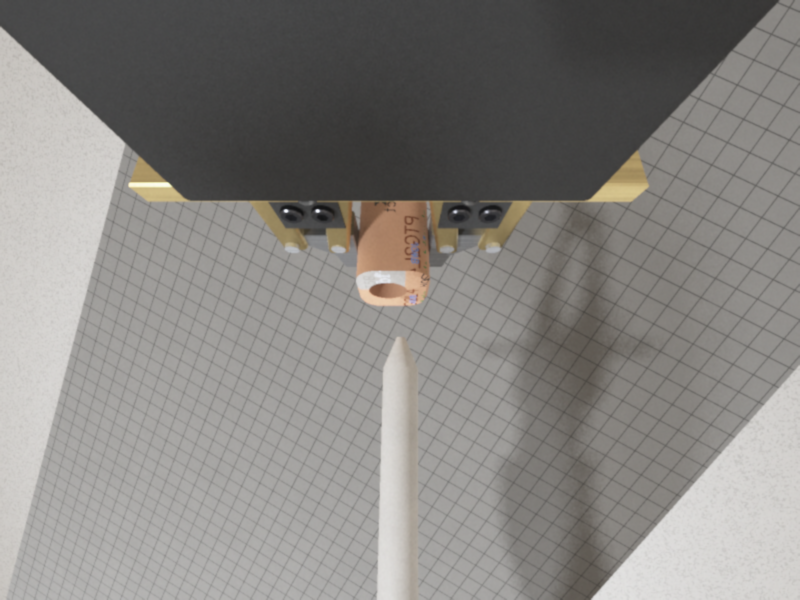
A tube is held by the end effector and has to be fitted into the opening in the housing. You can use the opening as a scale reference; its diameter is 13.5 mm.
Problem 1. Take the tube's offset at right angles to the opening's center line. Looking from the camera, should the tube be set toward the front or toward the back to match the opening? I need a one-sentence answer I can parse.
It should be set toward the front.

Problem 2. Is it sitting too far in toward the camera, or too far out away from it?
Too far out away from it

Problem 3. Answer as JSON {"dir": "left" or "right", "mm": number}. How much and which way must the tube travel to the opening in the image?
{"dir": "left", "mm": 4.7}

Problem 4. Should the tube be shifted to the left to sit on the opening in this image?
Yes

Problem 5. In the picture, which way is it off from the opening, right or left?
right

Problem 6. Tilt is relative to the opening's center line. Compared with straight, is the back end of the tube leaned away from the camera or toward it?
Away from the camera
